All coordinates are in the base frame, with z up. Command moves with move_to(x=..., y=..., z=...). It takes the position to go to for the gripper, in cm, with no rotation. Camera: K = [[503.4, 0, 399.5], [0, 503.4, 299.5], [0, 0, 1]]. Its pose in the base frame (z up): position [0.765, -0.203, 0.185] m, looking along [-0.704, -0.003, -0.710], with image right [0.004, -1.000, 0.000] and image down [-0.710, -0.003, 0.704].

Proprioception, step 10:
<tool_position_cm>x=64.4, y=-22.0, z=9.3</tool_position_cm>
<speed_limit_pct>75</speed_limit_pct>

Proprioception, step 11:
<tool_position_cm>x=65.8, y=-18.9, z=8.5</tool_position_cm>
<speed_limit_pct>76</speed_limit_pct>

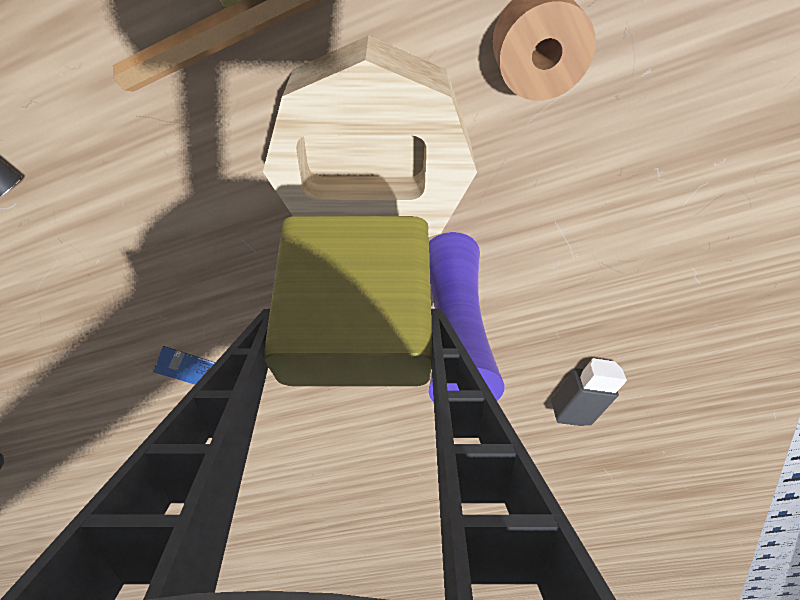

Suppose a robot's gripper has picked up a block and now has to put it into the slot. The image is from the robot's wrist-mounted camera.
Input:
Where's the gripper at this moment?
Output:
x=65.8, y=-18.9, z=8.5

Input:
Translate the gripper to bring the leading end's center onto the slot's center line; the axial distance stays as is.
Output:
move_to(x=66.3, y=-18.9, z=8.5)

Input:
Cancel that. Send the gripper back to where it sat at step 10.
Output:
move_to(x=64.4, y=-22.0, z=9.3)

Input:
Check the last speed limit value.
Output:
76%
